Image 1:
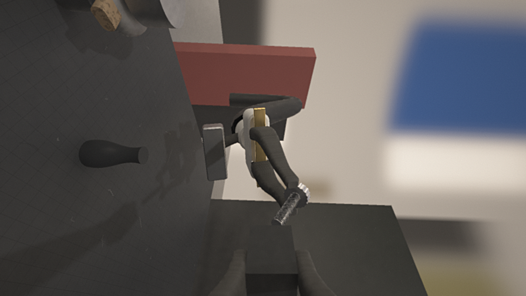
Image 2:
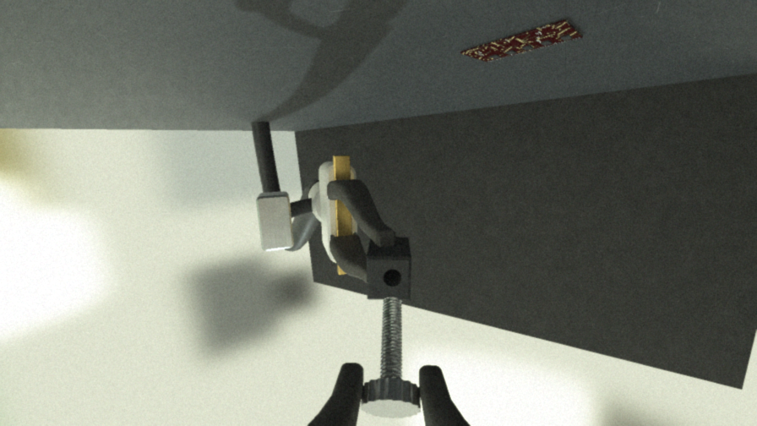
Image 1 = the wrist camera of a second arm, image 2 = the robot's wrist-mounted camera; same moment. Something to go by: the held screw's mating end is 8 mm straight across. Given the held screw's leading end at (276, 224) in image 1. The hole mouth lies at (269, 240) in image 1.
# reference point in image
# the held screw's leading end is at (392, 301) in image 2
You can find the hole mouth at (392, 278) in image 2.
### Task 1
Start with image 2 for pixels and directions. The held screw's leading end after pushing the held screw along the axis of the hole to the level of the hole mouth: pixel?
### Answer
(392, 287)
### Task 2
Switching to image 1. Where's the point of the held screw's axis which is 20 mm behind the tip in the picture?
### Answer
(289, 206)
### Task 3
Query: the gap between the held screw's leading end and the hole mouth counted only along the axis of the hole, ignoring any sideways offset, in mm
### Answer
12.2 mm
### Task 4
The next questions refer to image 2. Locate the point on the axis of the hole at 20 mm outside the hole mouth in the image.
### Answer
(392, 301)
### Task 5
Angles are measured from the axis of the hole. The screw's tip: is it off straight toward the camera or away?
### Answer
Toward, by 27°.
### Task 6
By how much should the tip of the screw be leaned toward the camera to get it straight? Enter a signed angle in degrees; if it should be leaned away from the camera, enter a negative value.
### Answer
-27°
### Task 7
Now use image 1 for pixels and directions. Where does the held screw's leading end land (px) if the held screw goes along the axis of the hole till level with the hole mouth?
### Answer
(277, 240)
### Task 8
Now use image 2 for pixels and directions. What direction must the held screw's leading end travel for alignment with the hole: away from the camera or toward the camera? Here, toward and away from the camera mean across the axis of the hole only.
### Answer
toward
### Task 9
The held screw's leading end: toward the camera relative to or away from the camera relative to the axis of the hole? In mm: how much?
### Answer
away, 4.5 mm
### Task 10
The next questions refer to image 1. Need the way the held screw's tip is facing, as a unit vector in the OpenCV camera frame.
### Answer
[-0.48, 0.33, -0.81]
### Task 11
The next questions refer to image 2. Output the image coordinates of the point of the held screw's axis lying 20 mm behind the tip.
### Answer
(391, 350)
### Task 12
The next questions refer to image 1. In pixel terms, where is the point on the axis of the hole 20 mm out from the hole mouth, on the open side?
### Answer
(269, 216)
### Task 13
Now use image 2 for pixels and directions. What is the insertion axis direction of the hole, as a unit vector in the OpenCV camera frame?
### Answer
[0.05, -0.24, 0.97]
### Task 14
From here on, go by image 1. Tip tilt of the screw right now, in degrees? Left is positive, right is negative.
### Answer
+28°
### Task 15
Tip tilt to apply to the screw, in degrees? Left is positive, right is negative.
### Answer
-28°
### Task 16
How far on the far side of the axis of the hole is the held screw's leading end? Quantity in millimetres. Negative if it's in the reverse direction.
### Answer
0.0
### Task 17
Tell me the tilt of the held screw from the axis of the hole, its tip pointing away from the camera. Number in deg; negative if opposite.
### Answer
0
